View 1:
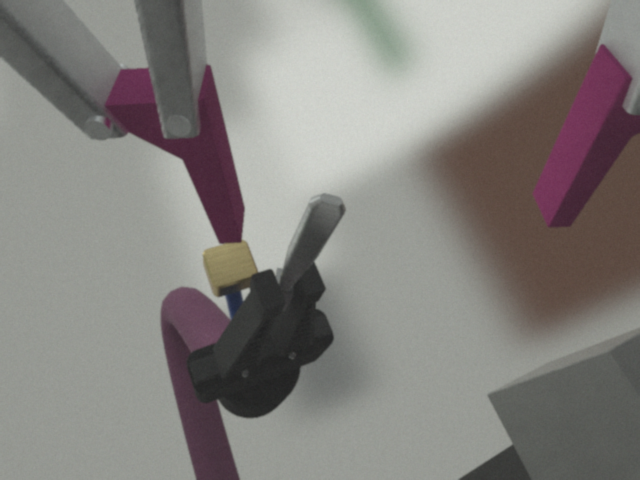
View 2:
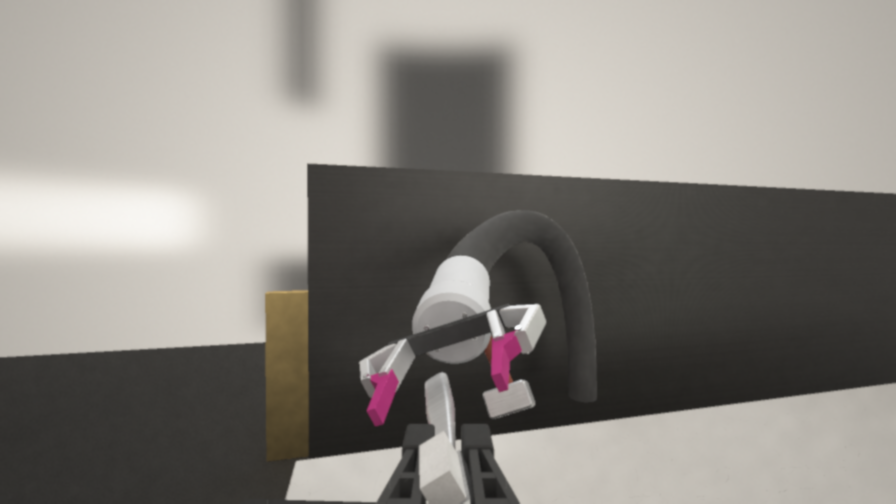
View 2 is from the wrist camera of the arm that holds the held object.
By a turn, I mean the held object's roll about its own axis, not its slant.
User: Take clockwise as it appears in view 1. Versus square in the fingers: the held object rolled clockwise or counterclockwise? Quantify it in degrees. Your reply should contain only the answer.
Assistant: Clockwise, 30°
